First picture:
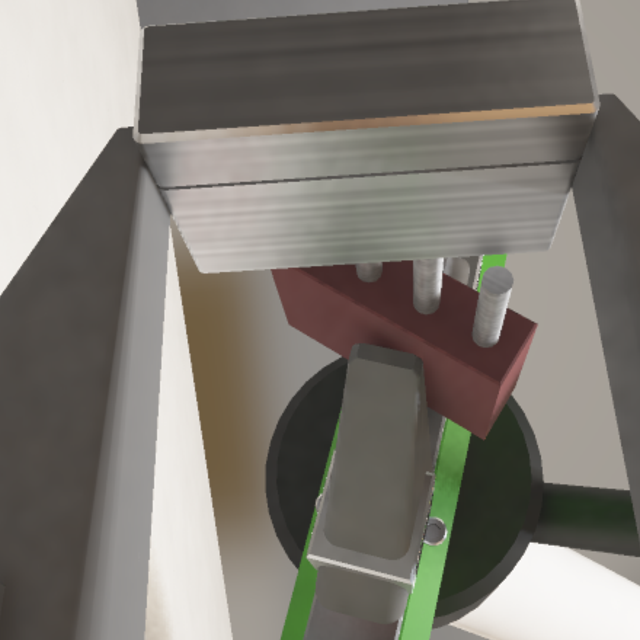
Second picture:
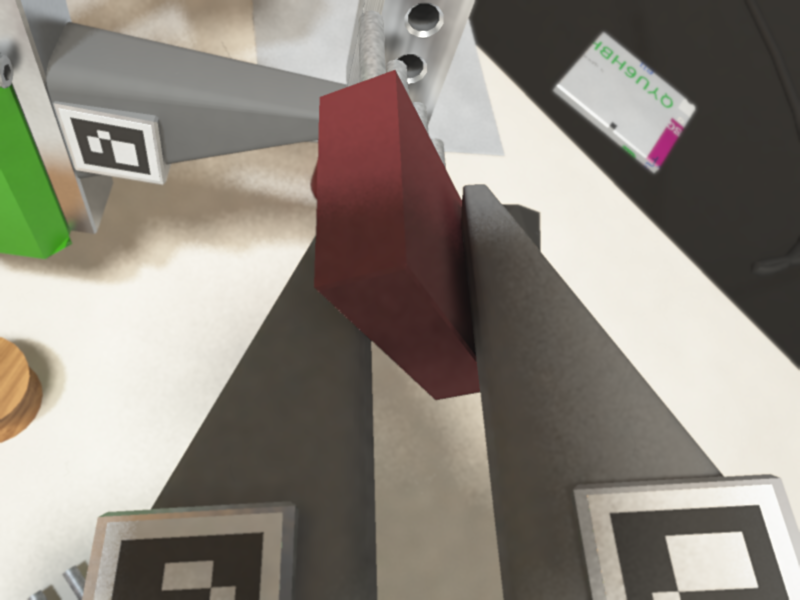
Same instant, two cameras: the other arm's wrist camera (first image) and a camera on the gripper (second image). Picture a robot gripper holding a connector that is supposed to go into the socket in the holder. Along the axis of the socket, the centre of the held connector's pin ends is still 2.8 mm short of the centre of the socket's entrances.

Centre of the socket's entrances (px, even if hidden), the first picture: (370, 212)
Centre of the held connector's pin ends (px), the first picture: (396, 225)
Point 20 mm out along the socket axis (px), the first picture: (375, 290)
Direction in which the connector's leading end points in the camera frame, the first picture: [-0.06, -0.41, -0.91]
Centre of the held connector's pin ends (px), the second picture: (406, 90)
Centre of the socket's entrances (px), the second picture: (402, 90)
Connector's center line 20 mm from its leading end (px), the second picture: (413, 202)
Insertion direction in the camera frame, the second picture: [-0.05, -0.88, 0.48]
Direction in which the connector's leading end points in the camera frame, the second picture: [-0.04, -0.87, 0.48]
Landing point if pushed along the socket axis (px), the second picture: (405, 76)
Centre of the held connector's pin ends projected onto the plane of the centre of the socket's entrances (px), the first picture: (395, 213)

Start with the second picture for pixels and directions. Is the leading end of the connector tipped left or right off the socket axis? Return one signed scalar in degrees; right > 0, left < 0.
0

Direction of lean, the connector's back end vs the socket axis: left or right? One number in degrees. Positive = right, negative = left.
0

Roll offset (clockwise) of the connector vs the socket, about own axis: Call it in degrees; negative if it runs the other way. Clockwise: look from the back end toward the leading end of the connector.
-35

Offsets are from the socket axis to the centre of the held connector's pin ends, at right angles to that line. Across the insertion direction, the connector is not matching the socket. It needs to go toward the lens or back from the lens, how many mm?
Back from the lens, 2.5 mm.

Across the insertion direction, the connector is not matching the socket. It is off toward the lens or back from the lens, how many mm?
Toward the lens, 2.5 mm.

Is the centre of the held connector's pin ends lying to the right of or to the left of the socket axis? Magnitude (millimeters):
0.5 mm right

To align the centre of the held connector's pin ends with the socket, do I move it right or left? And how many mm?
0.5 mm left

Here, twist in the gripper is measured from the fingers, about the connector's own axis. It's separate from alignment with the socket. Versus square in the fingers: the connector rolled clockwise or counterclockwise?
Counterclockwise
